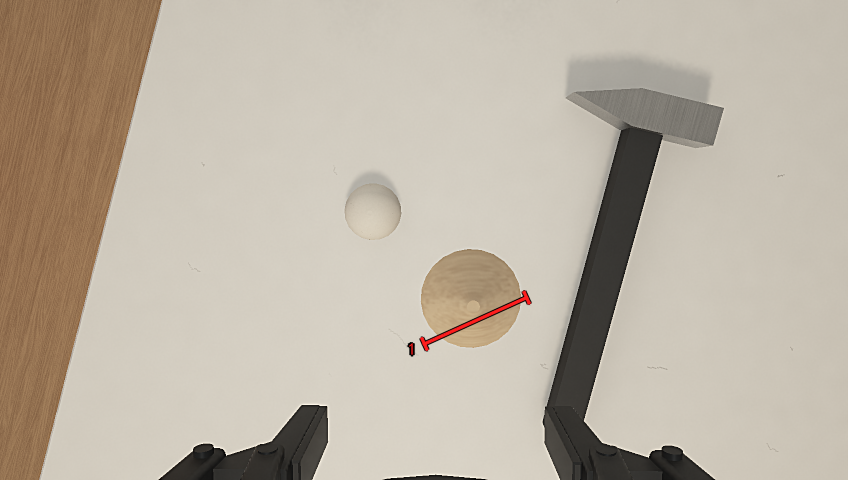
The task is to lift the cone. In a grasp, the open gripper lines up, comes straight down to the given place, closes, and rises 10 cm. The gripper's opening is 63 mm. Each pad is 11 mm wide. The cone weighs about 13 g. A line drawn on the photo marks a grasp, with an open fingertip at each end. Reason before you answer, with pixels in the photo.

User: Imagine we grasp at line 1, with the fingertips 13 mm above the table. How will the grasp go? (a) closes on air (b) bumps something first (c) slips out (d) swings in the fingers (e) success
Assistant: Open fingertips: [424, 343] and [526, 297]
Way in: clear.
The fingers overlap it by 8 mm from their tips.
They meet a corner or a slope.
That's too steep for friction to hold.
Answer: c
